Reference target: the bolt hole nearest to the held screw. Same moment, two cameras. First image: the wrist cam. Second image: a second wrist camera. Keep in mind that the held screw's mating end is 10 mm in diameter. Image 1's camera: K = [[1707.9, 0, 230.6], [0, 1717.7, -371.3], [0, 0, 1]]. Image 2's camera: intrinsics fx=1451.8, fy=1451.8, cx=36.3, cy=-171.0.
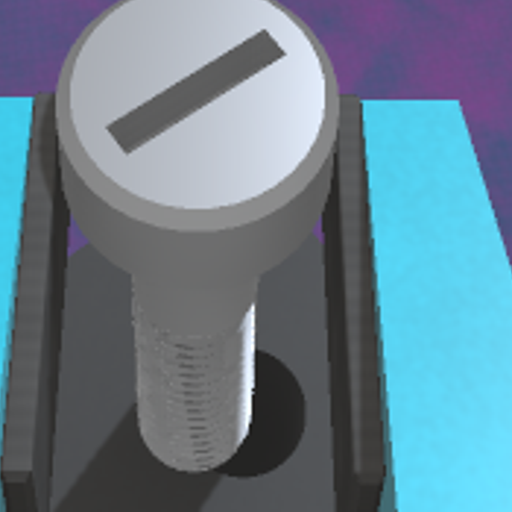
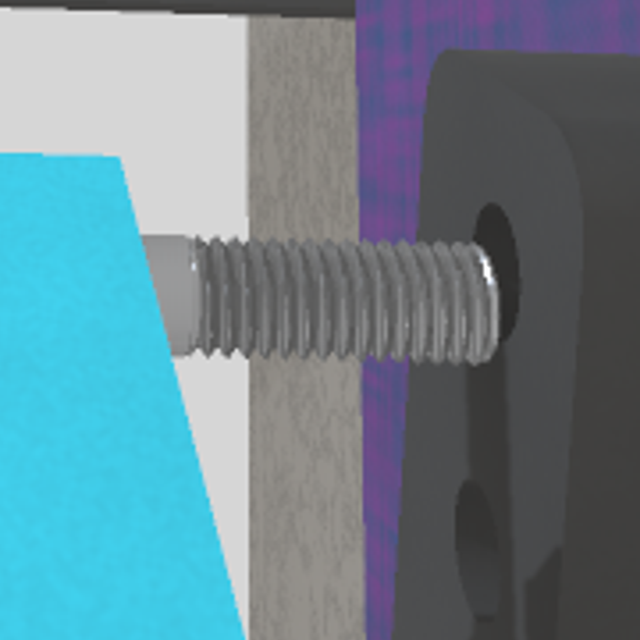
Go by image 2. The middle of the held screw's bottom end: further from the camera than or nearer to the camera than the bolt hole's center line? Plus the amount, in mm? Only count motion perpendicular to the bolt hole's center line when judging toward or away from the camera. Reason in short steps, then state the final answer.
Image 2: tip at (481, 302), bolt hole at (495, 271)
Image 1: tip at (193, 415), bolt hole at (242, 410)
Let g be the gap along the axis, d the offset away from image 2's camera, and s the offset downward in image 2
s ≈ 2.5 mm
In image 2 it looks 1.3 mm out along the axis: 0.94 g + 0.34 d = 1.3
In image 1 it looks -4.2 mm across the axis (right is positive): -0.9 d - 0.44 s = -4.2
Solving: g = 0.1 mm, d = 3.4 mm
So: 3.4 mm further
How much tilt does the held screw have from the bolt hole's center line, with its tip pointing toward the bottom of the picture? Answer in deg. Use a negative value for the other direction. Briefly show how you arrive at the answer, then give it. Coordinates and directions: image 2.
Tip at (481, 302)
20 mm back along its center line: (246, 296)
If it were straight, that would be at (246, 296)
The difference has a component of 0.0 px toward the top of the picture
At about 12.52 px/mm, that's 0.0 / 12.52 = 0.0 mm
Its rear end leans asin(0.0 / 20) = 0° that way
So: 0
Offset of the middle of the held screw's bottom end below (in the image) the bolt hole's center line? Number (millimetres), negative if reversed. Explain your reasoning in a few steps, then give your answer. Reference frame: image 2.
Tip at (481, 302), bolt hole at (495, 271)
Gap along the axis ≈ 0.1 mm
Pushed straight in, it lands at (482, 302)
Its miss has a component of 31.9 px toward the bottom of the picture
Scale that way ≈ 12.56 px/mm
Offset = 31.9 / 12.56 = 2.5 mm
So: 2.5
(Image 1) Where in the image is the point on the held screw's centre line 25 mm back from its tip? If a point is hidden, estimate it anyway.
(195, 277)
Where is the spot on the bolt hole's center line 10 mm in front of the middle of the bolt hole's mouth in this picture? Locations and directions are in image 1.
(245, 359)
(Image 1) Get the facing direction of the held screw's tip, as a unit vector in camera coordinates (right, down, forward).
[-0.02, 0.73, 0.68]
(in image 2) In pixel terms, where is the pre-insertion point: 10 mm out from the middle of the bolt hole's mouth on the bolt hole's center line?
(375, 268)
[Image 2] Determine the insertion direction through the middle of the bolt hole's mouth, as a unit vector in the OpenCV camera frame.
[1.00, 0.04, 0.04]
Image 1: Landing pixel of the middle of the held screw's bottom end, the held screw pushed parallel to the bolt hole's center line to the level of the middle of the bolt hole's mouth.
(193, 416)
